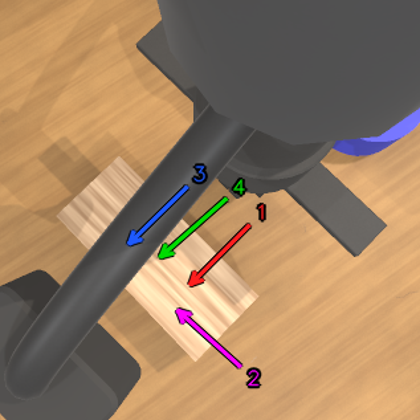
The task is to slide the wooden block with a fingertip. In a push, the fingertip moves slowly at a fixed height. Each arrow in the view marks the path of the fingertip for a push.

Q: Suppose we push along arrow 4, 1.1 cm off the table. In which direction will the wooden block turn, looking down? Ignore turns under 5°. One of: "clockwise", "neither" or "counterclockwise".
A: neither
